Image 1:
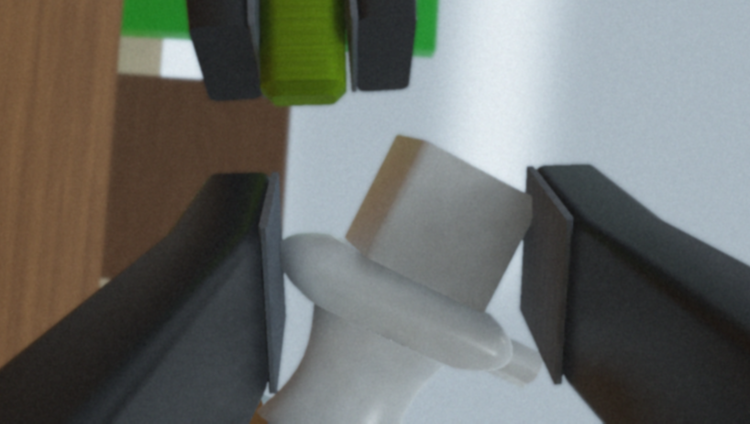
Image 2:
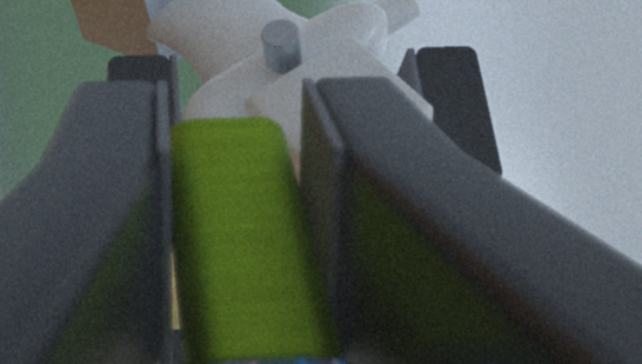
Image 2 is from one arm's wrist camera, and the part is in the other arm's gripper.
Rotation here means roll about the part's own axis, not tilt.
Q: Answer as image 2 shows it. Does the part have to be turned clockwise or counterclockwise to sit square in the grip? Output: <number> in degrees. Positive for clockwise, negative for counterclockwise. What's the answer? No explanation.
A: 12
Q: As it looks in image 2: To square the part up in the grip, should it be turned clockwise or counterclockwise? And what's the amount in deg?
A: 12° clockwise
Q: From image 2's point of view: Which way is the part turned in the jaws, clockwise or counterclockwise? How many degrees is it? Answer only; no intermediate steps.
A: 12° counterclockwise
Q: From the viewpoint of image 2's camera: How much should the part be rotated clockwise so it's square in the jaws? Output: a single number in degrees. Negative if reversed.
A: 12
